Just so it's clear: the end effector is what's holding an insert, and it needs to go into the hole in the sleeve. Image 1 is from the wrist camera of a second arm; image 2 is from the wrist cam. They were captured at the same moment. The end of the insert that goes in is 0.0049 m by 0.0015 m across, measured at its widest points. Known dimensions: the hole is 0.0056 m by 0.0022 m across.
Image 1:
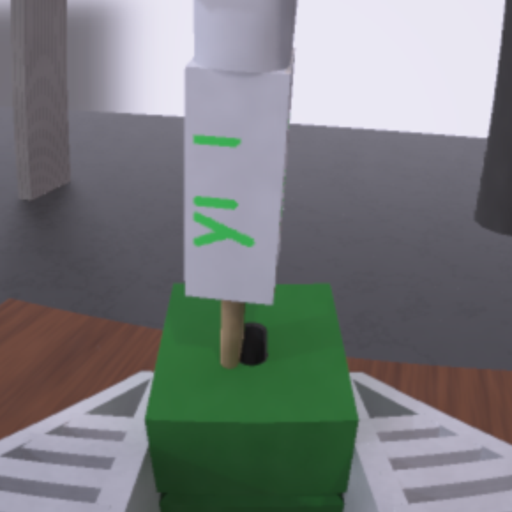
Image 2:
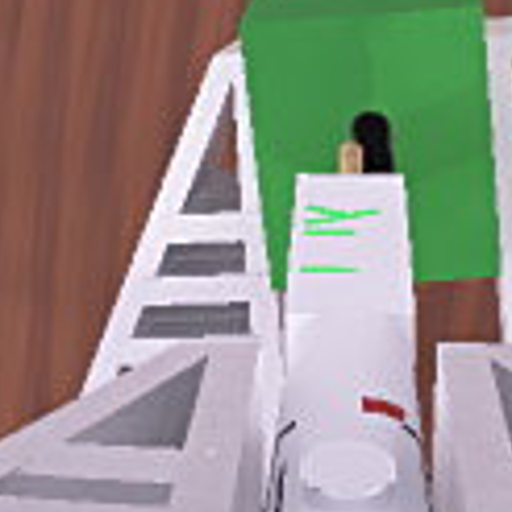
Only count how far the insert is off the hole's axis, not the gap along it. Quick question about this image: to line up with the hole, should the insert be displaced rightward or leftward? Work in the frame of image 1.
It should be displaced rightward.

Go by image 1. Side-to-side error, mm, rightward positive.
-1.6 mm

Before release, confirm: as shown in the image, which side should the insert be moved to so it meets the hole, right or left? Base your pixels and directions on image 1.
Right

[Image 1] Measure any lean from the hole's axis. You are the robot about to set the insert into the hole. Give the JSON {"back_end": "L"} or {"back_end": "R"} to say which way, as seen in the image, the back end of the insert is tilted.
{"back_end": "R"}

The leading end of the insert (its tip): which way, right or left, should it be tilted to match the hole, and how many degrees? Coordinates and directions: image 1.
Right, 2°

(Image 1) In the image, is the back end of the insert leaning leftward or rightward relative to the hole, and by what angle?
Rightward, 2°

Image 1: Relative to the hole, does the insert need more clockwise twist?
No.

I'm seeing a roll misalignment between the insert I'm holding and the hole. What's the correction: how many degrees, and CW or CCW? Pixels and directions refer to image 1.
6° CCW

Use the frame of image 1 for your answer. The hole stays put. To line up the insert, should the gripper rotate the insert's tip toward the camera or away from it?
Rotate the tip 3° toward the camera.

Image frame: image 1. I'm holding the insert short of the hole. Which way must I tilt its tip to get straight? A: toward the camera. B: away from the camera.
A

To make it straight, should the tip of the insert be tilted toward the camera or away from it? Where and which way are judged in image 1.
The tip should be tilted 3° toward the camera.

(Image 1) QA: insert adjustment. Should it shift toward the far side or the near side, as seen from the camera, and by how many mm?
Far side, 1.2 mm
